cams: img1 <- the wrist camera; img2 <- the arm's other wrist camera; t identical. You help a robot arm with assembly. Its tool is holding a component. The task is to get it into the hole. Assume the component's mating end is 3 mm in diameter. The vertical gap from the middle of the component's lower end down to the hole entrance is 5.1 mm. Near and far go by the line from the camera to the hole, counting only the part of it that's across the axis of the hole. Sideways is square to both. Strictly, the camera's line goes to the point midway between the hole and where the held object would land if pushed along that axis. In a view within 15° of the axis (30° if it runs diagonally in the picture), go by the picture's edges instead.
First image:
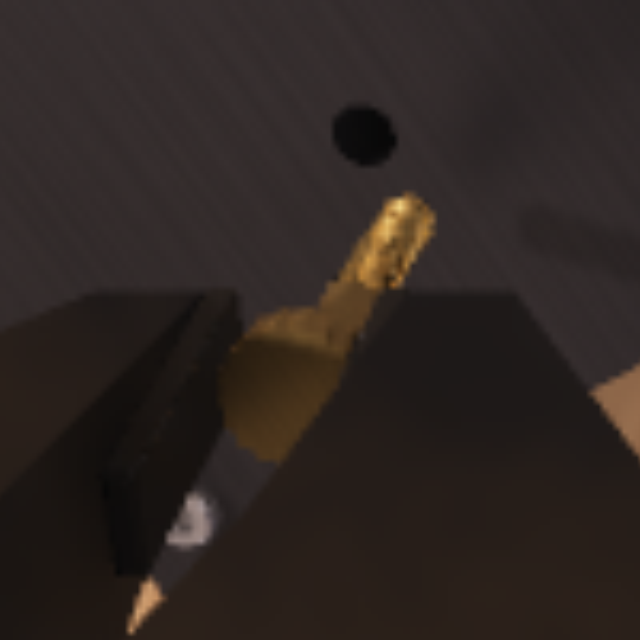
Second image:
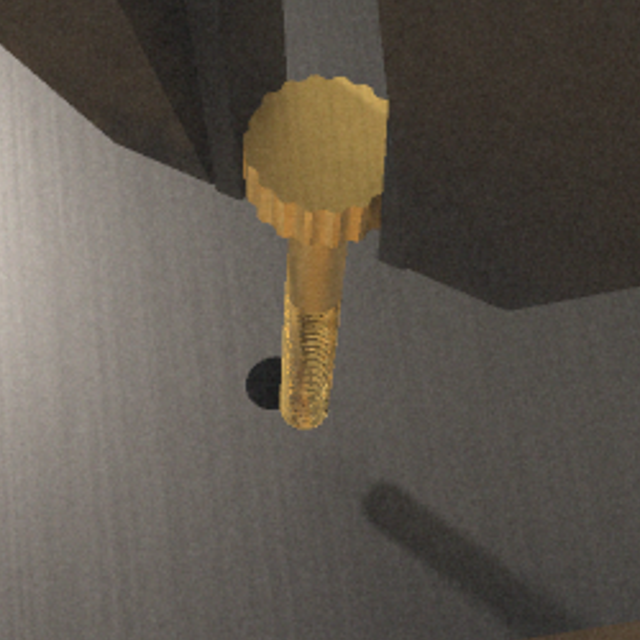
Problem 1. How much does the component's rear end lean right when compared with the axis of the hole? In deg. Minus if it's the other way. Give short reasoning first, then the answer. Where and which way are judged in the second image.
Tip at [304, 408]
20 mm back along its center line: [318, 228]
If it were straight, that would be at [238, 233]
The difference has a component of 76.5 px right
At about 20.89 px/mm, that's 76.5 / 20.89 = 3.7 mm
Its rear end leans asin(3.7 / 20) = 11° that way, so its tip points left
Final answer: 11
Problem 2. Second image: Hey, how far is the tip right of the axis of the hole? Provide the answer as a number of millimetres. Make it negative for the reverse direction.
1.2
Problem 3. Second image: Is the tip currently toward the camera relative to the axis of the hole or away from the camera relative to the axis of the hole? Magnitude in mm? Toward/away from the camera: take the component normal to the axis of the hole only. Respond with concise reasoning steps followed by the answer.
The second image: tip at [304, 408], hole at [274, 383]
The first image: tip at [408, 220], hole at [363, 135]
Let g be the gap along the axis, d the offset away from the second image's camera, and s the offset to the right in the second image
s ≈ 1.2 mm
In the second image it looks -2.1 mm out along the axis: 0.47 g + 0.88 d - 0.01 s = -2.1
In the first image it looks 5.1 mm across the axis (down is positive): -1.0 d - 0.02 s = 5.1
Solving: g = 5.2 mm, d = -5.1 mm
Final answer: Toward, 5.1 mm
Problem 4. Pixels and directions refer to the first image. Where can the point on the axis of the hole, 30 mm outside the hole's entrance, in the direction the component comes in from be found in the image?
[126, 364]
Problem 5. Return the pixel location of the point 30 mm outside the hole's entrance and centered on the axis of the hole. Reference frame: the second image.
[160, 98]
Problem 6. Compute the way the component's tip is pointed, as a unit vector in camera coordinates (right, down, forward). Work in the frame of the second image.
[-0.05, 0.35, 0.94]
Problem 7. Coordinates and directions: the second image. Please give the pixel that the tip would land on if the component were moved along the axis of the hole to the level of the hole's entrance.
[316, 442]
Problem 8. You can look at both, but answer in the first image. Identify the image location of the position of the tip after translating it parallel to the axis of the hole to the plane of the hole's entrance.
[440, 185]
